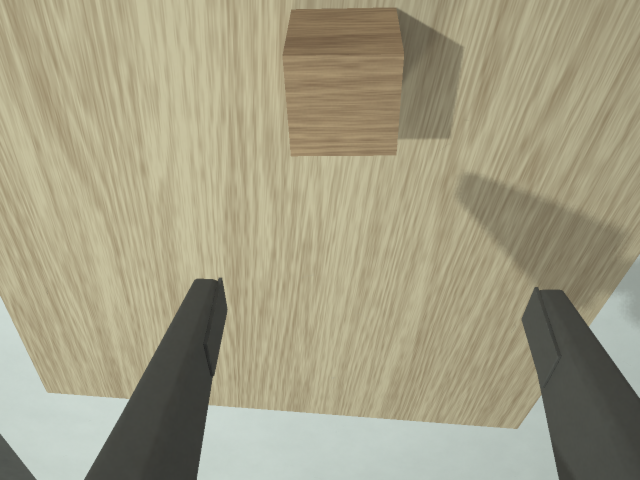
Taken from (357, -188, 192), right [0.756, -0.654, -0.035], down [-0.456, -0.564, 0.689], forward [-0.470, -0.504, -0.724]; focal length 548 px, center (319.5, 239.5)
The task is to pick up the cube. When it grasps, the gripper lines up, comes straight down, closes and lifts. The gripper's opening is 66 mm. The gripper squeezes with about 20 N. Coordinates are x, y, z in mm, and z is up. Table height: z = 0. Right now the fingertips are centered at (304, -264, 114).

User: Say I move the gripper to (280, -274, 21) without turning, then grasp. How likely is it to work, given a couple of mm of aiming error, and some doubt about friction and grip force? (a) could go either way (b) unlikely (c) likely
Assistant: b

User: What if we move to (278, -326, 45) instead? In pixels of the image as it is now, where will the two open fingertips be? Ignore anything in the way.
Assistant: (326, 270) and (496, 275)

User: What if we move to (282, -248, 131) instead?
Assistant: (81, 362) and (410, 373)

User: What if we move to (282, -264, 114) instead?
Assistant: (164, 330) and (442, 339)

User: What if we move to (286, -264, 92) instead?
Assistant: (191, 260) and (442, 268)
